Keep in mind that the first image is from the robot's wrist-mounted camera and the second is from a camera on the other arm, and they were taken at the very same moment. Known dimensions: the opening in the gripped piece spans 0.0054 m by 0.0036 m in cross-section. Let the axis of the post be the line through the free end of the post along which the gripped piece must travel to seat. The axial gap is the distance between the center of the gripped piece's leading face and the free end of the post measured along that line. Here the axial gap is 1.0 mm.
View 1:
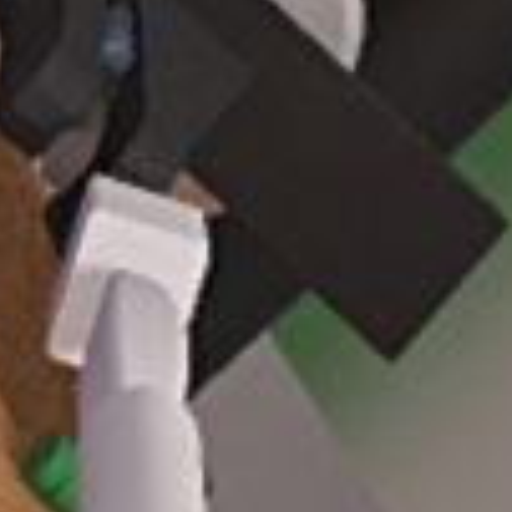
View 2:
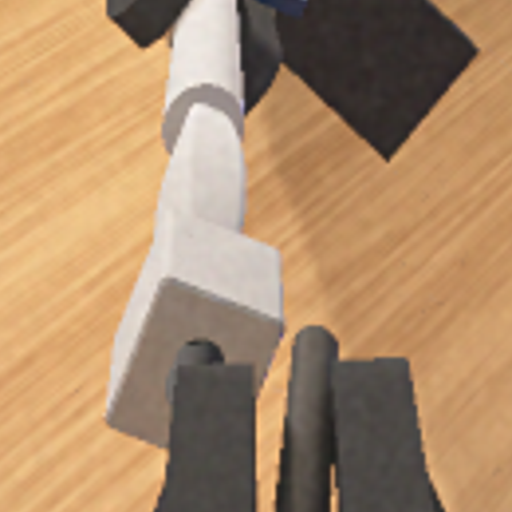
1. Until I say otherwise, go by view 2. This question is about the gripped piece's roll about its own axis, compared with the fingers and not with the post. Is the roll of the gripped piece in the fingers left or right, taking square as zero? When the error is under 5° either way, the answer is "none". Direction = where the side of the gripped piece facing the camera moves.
Left
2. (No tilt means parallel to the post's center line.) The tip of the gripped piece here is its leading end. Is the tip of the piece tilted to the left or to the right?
The tip is tilted to the right.
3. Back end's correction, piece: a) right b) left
a
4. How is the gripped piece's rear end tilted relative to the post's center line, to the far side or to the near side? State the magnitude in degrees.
2° to the far side
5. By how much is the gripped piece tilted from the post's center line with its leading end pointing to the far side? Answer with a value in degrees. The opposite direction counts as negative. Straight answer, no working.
-2
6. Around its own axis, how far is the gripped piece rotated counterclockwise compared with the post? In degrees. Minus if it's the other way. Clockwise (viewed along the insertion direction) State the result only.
24
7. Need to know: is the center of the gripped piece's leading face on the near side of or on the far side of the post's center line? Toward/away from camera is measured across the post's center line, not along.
Far side
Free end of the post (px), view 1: (66, 158)
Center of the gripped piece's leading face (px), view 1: (126, 259)
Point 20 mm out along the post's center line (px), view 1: (39, 219)
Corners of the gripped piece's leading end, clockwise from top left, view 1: (91, 171), (204, 208), (160, 348), (47, 310)
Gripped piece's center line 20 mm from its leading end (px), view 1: (132, 366)
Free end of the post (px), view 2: (315, 360)
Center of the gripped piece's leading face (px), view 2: (195, 377)
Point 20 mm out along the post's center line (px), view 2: (331, 189)
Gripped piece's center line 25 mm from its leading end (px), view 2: (201, 175)
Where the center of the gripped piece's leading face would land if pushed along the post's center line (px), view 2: (193, 387)
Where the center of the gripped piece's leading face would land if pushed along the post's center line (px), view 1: (126, 256)
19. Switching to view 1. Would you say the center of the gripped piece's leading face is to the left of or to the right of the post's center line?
Right
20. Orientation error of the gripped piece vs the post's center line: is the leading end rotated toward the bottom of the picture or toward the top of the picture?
Up
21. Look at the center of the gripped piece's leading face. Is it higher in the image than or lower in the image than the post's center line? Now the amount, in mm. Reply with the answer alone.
7 mm lower
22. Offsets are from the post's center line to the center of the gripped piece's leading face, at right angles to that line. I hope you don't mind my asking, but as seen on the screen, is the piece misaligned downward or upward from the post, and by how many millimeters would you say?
Downward, 7 mm
